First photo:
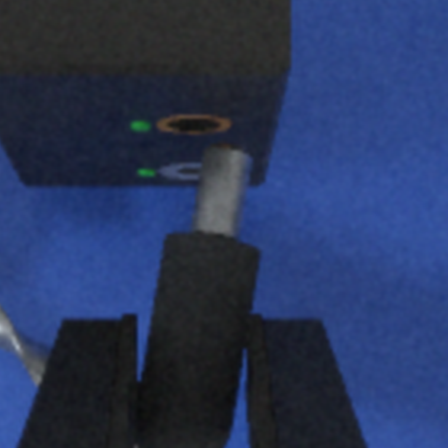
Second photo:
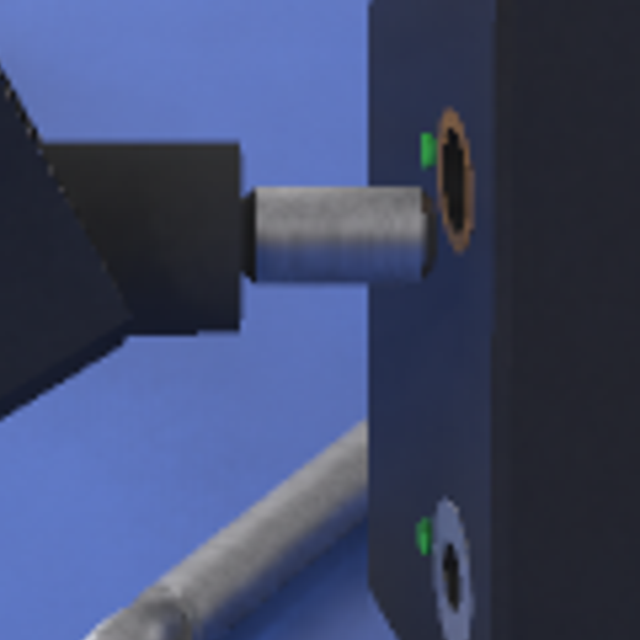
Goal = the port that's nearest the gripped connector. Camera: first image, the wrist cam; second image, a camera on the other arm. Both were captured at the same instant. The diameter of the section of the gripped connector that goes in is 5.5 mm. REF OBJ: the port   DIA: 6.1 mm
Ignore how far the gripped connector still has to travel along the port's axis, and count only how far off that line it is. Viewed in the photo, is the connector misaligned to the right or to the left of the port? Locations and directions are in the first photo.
Right
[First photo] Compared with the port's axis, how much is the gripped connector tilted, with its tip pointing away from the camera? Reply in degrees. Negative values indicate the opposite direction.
1
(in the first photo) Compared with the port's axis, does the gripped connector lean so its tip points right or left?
right
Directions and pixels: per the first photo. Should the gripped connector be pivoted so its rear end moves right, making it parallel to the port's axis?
yes
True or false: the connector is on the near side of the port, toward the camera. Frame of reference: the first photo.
False
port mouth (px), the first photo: (193, 124)
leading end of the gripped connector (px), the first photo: (229, 147)
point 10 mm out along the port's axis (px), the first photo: (194, 214)
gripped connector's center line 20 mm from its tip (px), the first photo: (199, 324)
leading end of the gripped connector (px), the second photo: (433, 234)
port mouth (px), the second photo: (455, 180)
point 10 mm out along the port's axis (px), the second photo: (285, 194)
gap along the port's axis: 2.2 mm
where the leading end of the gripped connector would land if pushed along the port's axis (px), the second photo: (471, 231)
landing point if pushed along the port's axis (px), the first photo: (229, 128)
